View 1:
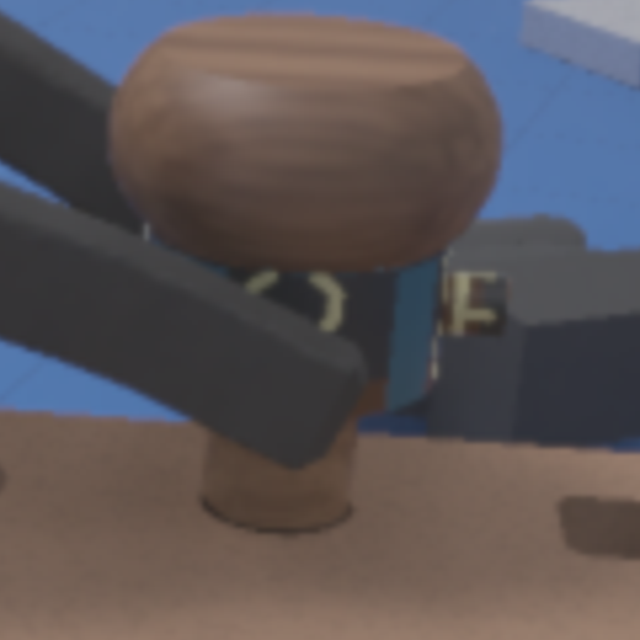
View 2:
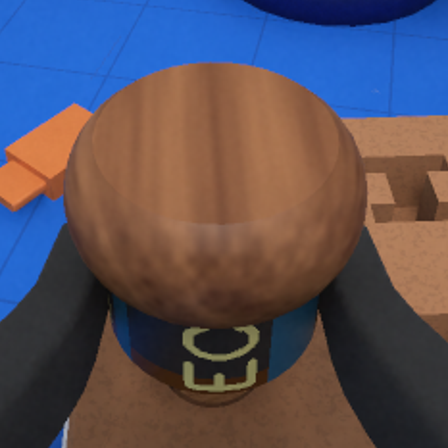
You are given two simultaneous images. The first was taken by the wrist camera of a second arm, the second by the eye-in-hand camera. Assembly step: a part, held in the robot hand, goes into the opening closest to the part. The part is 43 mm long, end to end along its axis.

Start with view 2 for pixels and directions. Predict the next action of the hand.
It's lined up and straight, so slide it straight in.
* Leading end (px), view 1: (275, 498)
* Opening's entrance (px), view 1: (276, 502)
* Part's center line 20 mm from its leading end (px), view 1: (291, 300)
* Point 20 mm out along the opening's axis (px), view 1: (293, 304)
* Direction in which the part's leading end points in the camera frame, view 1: [-0.03, 0.89, 0.46]
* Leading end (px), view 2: (212, 359)
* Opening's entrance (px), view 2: (211, 360)
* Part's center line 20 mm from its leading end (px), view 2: (213, 269)
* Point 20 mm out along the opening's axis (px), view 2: (211, 270)
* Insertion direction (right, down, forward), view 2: [0.01, 0.79, 0.61]
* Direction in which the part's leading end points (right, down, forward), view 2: [0.00, 0.79, 0.61]
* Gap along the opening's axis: 0 mm
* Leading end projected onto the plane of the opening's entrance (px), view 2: (212, 361)
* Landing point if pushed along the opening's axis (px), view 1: (275, 503)
